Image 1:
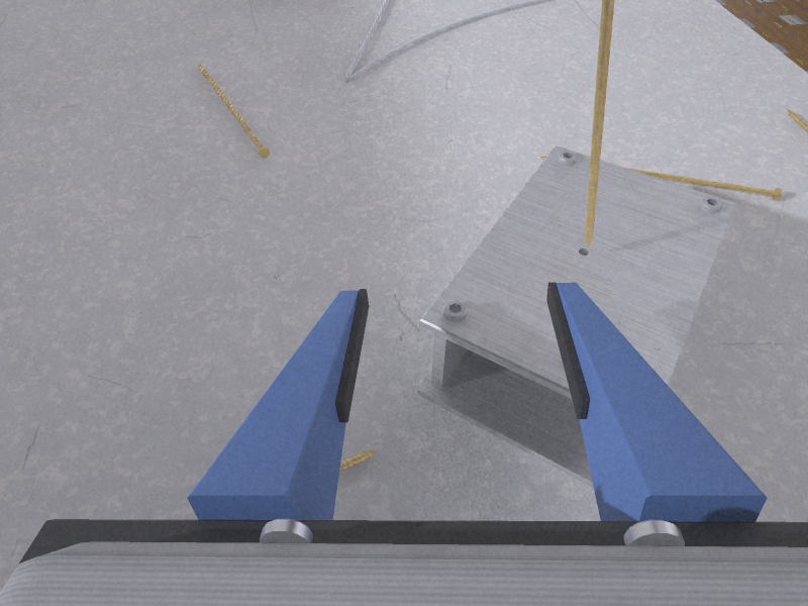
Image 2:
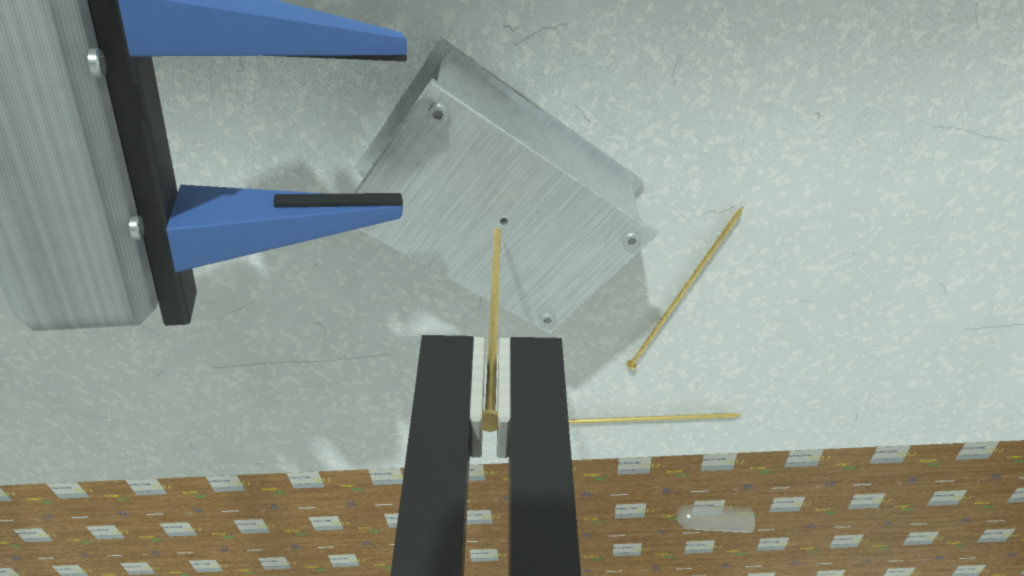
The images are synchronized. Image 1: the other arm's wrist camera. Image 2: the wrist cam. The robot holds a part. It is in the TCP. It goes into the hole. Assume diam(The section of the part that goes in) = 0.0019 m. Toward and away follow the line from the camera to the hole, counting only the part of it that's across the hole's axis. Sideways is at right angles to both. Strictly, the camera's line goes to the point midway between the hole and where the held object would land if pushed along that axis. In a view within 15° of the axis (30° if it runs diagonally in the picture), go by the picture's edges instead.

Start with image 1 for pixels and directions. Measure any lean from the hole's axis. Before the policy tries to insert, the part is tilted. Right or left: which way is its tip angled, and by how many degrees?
Right, 10 degrees

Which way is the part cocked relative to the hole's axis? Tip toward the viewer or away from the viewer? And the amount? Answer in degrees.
5° away

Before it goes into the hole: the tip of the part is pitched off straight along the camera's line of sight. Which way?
Away from the lens

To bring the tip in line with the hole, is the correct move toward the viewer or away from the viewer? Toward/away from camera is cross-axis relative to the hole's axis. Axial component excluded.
away

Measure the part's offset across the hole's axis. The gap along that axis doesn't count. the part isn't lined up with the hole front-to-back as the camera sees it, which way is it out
forward, toward the camera
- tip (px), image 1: [588, 247]
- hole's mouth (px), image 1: [583, 251]
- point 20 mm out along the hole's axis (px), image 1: [607, 182]
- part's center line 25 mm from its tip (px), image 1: [595, 156]
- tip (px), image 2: [497, 227]
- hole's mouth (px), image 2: [504, 221]
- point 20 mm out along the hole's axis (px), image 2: [503, 266]
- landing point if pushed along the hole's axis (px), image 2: [497, 220]
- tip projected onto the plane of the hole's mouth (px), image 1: [584, 257]
